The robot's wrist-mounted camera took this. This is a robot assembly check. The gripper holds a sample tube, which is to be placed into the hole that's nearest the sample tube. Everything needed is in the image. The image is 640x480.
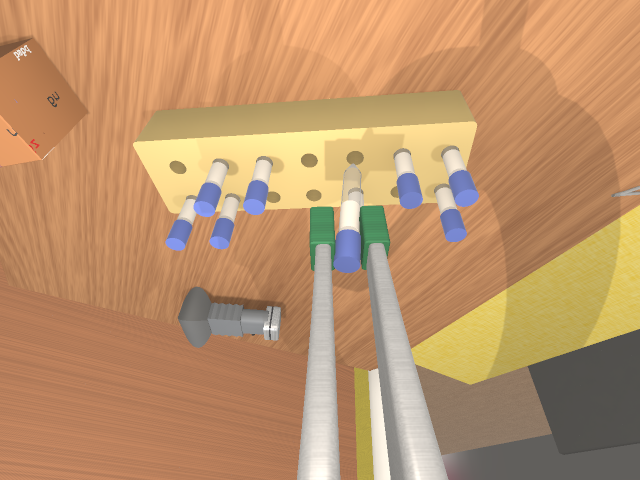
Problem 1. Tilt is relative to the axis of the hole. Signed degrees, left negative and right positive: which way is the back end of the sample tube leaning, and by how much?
-4°
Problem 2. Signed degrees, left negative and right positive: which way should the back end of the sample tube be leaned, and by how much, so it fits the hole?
+4°
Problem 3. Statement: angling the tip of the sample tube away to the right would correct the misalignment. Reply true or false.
false
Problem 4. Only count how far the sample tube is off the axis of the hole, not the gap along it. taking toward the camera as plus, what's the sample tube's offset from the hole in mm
+3.8 mm
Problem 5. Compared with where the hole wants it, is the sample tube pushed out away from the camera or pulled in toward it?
Pulled in
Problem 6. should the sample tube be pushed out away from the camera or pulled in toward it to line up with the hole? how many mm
pushed out away from the camera, 3.8 mm
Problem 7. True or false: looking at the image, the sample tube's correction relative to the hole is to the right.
True
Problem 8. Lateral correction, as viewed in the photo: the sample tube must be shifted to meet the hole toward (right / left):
Right
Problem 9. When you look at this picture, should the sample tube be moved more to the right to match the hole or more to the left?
right
